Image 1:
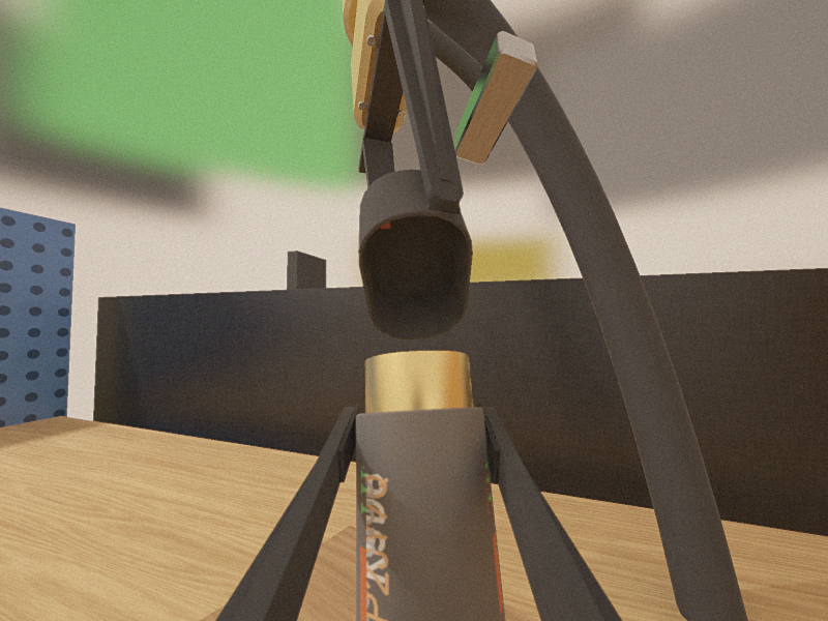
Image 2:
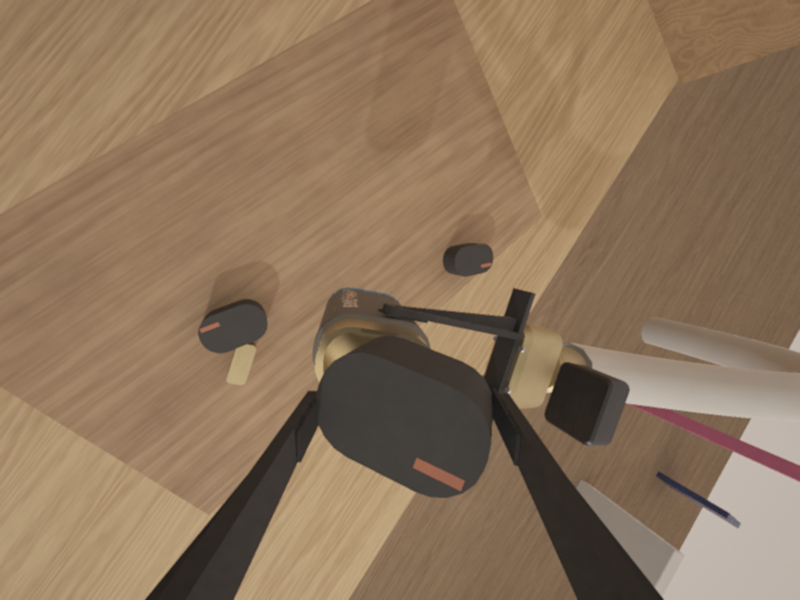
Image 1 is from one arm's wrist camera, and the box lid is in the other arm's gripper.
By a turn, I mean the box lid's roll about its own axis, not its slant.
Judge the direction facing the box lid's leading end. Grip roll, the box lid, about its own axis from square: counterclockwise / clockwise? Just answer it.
counterclockwise
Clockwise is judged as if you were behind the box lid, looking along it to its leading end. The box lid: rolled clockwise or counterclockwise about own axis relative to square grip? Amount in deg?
17° clockwise
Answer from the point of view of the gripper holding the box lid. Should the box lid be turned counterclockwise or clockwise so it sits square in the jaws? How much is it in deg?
17° counterclockwise
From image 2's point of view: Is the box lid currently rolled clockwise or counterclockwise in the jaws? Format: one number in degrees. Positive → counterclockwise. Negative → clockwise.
-17
